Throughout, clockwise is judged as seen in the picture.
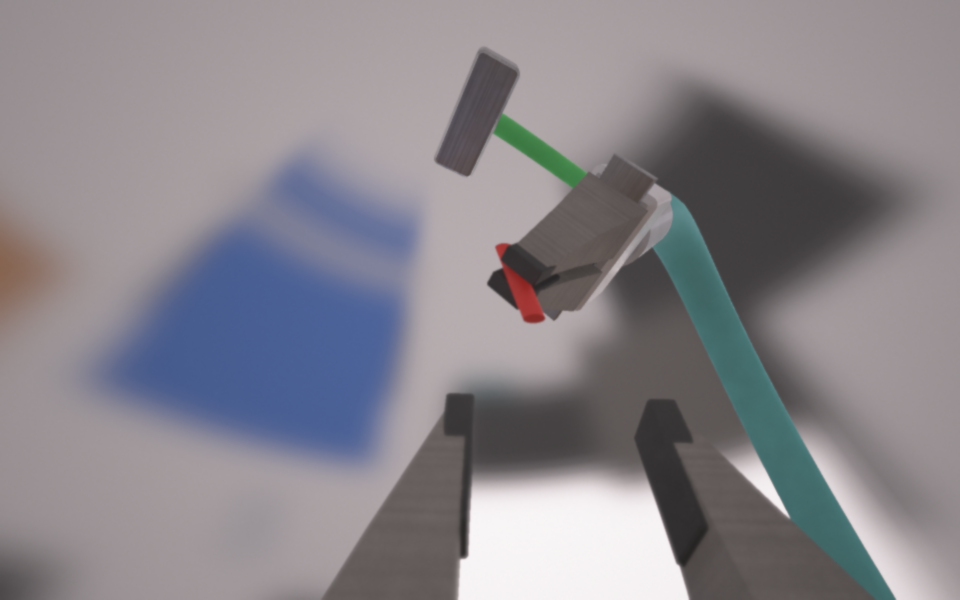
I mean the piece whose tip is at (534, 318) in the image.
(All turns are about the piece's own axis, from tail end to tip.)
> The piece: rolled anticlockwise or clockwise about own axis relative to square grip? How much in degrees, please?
Anticlockwise, 10 degrees
